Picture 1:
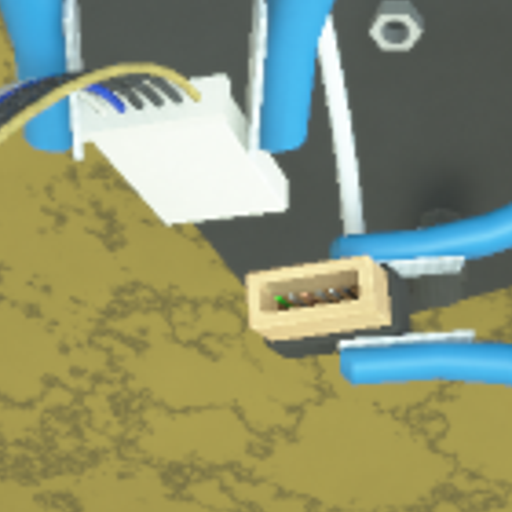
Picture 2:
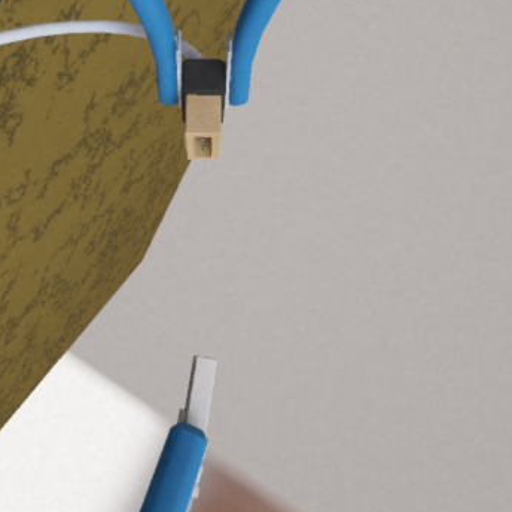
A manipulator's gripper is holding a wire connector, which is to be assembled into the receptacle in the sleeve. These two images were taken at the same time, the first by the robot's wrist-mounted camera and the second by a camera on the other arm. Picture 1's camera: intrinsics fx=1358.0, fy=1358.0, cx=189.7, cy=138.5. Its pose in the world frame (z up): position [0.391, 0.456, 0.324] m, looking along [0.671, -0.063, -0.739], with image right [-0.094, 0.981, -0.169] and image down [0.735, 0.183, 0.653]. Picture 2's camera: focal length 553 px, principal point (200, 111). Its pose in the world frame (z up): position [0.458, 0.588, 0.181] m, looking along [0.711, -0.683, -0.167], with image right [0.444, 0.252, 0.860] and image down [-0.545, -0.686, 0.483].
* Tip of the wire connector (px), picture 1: (225, 202)
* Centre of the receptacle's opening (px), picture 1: (308, 291)
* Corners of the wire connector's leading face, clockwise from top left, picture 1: (167, 194), (287, 178), (287, 211), (165, 225)
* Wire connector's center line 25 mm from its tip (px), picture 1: (158, 115)
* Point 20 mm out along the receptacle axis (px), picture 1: (273, 264)
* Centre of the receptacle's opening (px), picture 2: (202, 147)
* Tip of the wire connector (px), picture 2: (204, 356)
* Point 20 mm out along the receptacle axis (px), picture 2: (201, 213)
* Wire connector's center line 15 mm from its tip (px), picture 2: (194, 423)
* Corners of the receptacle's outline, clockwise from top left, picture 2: (193, 136), (212, 137), (211, 157), (193, 157)
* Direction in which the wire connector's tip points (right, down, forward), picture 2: [0.18, -0.90, 0.40]
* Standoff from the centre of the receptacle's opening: 58 mm
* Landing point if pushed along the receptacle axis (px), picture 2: (206, 141)
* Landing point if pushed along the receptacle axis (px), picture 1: (337, 293)

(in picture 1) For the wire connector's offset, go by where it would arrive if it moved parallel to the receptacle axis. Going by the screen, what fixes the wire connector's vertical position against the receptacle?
Bring it higher

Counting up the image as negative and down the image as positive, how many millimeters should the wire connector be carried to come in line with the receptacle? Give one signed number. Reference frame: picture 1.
-1 mm

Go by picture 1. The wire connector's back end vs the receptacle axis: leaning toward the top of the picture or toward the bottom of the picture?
Up

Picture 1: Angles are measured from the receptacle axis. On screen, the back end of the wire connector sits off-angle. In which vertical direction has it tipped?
Up

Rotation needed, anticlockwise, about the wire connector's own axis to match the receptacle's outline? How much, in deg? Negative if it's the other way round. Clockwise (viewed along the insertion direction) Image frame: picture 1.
3.0
